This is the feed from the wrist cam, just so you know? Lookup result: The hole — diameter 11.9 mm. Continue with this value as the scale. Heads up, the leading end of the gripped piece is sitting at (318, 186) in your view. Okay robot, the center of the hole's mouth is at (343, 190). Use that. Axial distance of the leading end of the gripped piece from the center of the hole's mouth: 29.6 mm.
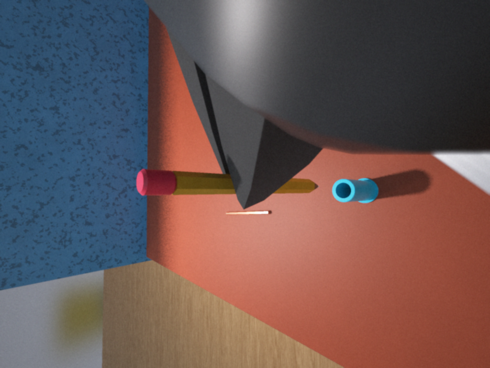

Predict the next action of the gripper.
Shift the gripped piece 2.6 mm down in the image and 3.4 mm towards the camera. Then push it straight in.
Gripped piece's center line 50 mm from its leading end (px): (269, 185)
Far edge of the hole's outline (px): (335, 190)
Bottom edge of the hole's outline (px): (343, 198)
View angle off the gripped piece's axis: 30 degrees
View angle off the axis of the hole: 24 degrees
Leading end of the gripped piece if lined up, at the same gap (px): (323, 190)
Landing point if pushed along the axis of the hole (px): (338, 186)
